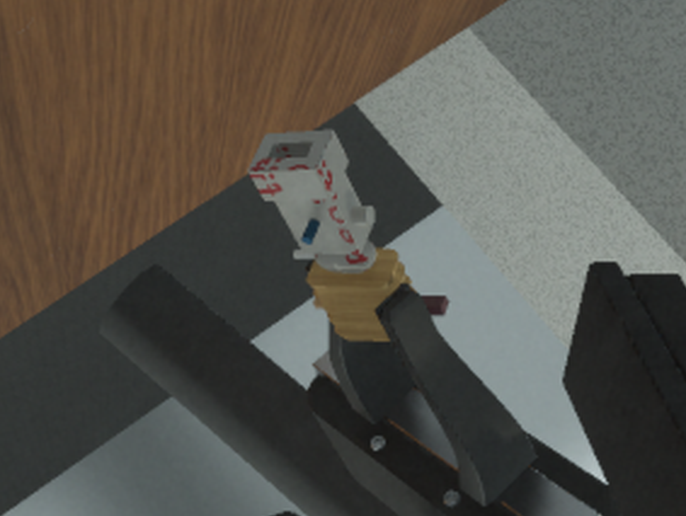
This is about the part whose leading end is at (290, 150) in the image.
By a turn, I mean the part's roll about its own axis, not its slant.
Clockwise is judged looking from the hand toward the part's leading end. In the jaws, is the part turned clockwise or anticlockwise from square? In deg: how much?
29.7 deg clockwise
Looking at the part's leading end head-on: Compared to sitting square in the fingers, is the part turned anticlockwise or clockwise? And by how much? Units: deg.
29.7 deg anticlockwise
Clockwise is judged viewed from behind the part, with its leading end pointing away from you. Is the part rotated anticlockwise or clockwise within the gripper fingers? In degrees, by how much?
29.7 deg clockwise
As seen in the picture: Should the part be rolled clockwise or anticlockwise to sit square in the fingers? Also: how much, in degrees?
29.7 deg clockwise
